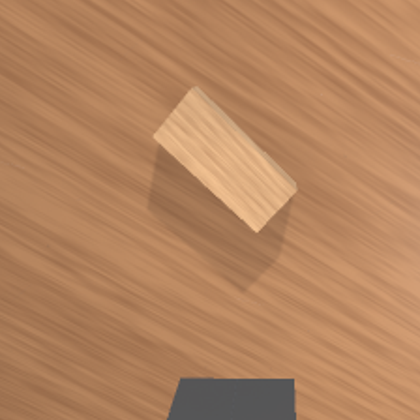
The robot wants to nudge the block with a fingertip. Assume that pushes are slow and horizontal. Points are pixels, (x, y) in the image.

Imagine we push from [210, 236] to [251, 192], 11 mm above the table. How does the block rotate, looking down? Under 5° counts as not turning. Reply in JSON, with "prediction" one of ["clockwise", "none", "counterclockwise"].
{"prediction": "counterclockwise"}
